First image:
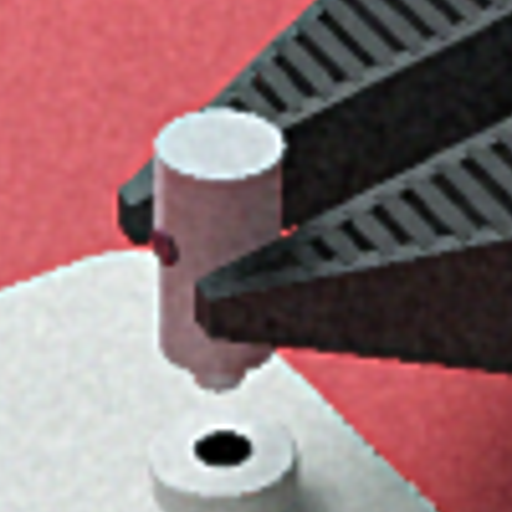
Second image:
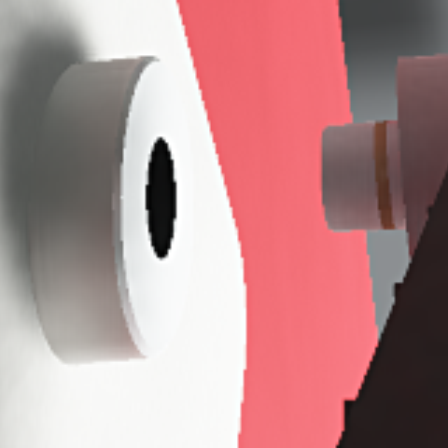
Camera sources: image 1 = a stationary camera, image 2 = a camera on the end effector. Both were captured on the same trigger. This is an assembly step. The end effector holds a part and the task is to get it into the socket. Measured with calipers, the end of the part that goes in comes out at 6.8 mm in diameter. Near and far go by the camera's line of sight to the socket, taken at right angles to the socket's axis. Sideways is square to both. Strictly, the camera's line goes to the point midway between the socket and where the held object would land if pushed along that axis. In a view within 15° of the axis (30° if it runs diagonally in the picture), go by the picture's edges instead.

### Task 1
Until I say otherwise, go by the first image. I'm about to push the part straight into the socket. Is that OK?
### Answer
Yes. It's lined up and straight, so push it straight in.
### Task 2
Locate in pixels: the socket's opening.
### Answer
(223, 449)
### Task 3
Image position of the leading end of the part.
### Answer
(218, 377)
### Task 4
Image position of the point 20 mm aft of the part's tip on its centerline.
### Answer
(219, 245)
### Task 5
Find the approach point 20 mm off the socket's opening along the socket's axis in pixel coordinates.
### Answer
(218, 323)
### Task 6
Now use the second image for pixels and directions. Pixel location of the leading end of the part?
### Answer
(327, 177)
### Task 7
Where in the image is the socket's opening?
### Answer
(162, 197)
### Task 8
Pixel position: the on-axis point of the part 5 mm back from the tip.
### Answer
(399, 173)
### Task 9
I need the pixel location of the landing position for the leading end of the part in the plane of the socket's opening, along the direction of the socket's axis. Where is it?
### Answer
(162, 193)
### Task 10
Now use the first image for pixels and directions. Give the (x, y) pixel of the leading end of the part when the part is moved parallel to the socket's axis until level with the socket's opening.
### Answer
(220, 450)
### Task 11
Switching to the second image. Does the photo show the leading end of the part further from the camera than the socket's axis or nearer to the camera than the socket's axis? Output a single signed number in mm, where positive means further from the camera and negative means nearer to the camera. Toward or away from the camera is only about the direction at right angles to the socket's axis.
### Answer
0.2
